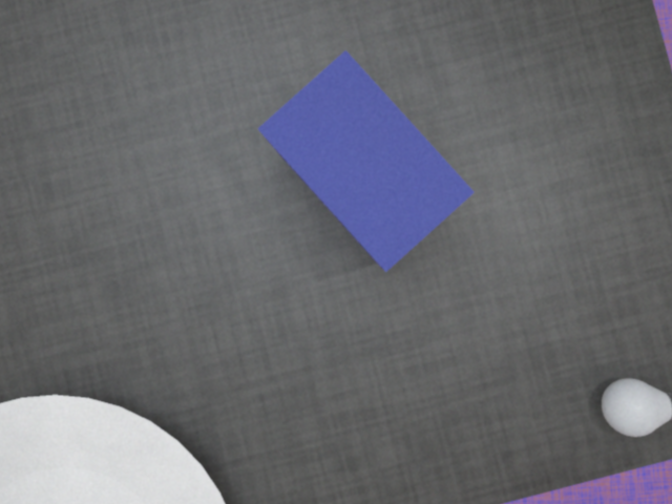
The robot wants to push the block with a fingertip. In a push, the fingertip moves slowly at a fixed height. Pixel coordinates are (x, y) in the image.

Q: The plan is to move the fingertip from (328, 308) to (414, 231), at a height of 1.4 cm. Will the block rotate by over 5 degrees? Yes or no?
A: Yes
